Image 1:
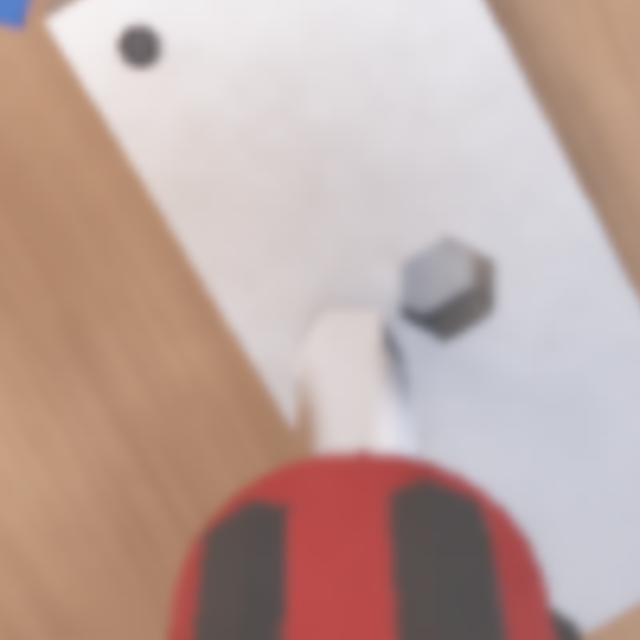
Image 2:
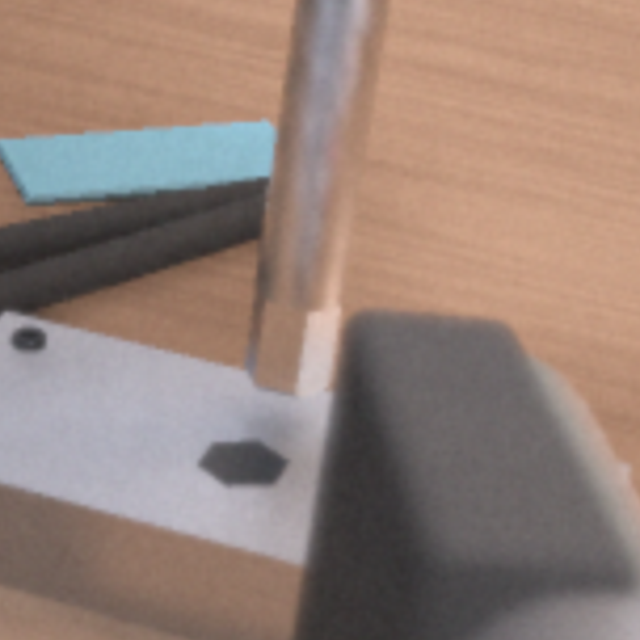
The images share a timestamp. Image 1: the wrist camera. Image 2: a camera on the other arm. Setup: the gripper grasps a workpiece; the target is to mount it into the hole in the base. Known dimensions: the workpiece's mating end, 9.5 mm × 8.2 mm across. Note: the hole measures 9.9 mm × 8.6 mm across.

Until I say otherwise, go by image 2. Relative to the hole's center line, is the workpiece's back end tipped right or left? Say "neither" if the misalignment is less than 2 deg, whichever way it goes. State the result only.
right
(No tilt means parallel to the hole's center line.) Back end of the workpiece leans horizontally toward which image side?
Right
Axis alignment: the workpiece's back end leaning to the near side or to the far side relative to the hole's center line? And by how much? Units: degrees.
far side, 9 deg
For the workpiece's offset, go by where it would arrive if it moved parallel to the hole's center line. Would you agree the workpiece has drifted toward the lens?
No
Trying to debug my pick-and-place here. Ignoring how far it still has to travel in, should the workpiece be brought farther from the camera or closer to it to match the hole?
Closer
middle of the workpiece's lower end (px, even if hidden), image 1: x=351, y=355
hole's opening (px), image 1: x=447, y=289
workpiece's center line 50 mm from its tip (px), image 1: x=359, y=597
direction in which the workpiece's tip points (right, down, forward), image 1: [0.00, -0.46, 0.89]
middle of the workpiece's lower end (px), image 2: x=285, y=382
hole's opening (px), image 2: x=243, y=463
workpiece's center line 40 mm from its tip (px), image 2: x=340, y=13
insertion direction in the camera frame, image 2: [-0.07, 0.88, 0.47]
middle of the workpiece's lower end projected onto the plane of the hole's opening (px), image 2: x=281, y=418
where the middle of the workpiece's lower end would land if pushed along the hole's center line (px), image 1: x=343, y=342
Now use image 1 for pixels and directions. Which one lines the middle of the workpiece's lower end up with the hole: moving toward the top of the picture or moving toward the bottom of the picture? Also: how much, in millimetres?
up, 4.4 mm
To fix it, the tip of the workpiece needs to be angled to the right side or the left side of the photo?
It needs to be angled to the left side.
